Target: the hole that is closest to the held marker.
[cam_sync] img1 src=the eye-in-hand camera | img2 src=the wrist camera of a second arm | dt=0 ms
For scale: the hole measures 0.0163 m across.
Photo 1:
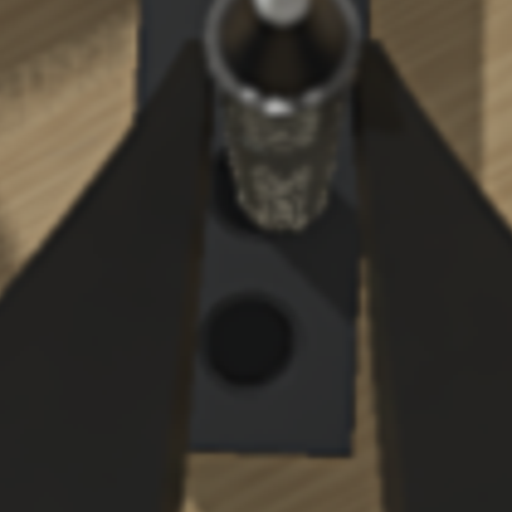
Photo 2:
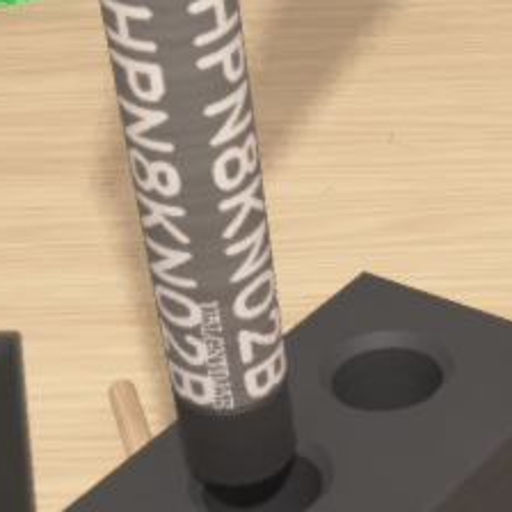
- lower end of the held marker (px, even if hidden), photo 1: (282, 196)
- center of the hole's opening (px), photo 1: (258, 188)
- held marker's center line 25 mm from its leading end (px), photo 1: (282, 177)
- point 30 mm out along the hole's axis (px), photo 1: (268, 177)
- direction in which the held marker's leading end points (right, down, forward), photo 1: [0.00, 0.24, 0.97]
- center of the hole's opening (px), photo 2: (261, 477)
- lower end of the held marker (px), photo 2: (241, 450)
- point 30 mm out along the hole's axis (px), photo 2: (232, 290)
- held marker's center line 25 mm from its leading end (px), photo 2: (218, 308)
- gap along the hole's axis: 1.8 mm
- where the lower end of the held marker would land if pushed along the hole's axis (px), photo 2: (243, 461)
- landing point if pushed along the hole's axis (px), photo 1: (282, 197)
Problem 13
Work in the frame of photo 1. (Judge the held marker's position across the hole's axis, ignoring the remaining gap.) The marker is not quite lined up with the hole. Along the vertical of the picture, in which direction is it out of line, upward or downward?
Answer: Downward
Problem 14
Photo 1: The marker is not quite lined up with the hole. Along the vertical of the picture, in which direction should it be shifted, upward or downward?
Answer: Upward
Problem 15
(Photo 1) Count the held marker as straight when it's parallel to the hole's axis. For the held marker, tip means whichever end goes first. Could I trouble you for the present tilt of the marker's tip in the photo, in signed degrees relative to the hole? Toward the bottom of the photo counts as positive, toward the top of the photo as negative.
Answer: +4°
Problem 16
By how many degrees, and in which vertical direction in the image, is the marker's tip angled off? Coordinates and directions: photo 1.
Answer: 4° down
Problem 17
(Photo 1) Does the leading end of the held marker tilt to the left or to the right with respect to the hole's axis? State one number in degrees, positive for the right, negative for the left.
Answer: +4
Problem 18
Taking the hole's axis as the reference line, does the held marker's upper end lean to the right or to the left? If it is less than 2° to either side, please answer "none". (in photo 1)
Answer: left
